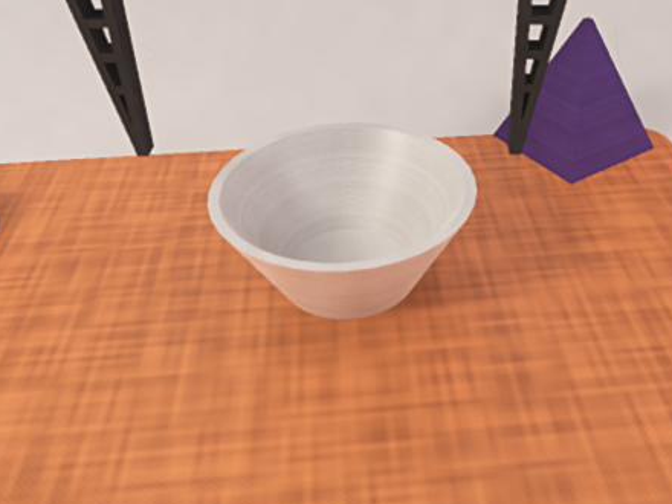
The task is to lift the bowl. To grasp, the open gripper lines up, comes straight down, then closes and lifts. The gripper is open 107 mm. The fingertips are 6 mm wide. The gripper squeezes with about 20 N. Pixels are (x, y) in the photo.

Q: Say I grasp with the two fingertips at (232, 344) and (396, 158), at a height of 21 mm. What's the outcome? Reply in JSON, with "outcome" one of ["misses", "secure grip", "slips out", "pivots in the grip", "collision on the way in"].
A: {"outcome": "secure grip"}
